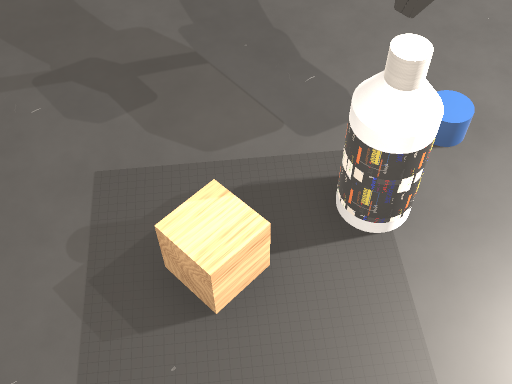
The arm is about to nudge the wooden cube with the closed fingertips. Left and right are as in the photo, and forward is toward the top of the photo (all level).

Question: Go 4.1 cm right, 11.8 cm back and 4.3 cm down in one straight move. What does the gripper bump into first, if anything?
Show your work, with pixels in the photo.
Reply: Path of the gripper's tip: (402, 13) to (468, 151)
Height above the table: 11.3 cm to 7.0 cm
Nothing is in the way.
Answer: Nothing
